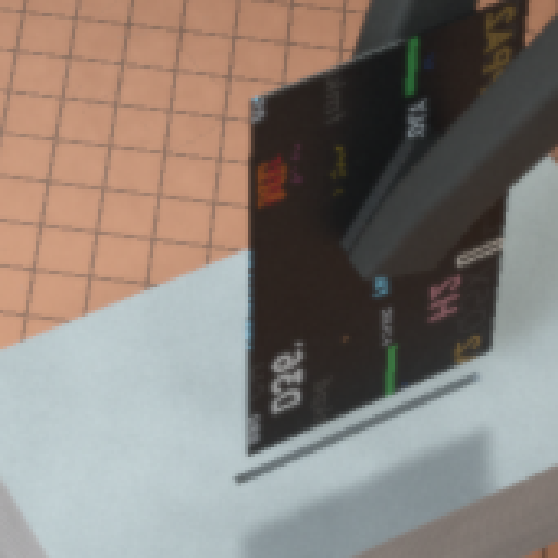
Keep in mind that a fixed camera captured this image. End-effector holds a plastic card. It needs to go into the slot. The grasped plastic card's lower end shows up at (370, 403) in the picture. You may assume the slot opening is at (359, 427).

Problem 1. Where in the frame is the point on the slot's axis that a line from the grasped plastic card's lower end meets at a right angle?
(366, 398)
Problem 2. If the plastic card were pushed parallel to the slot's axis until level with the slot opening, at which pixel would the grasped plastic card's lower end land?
(362, 432)
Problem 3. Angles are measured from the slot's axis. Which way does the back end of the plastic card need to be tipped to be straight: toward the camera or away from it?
The back end needs to be tipped toward the camera.
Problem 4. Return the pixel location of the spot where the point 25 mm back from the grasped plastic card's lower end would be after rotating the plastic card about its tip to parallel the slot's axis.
(390, 326)
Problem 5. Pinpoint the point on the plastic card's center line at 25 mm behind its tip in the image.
(375, 308)
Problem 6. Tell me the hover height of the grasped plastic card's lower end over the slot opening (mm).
10.1
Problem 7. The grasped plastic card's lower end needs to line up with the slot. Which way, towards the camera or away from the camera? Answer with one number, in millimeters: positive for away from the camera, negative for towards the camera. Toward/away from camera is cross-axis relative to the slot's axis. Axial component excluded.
0.8
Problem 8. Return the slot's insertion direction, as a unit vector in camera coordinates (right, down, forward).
[0.00, 0.55, 0.83]
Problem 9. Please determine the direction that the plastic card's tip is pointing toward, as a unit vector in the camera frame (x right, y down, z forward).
[0.08, 0.69, 0.72]
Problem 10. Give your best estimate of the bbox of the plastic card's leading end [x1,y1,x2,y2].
[252, 352, 485, 455]
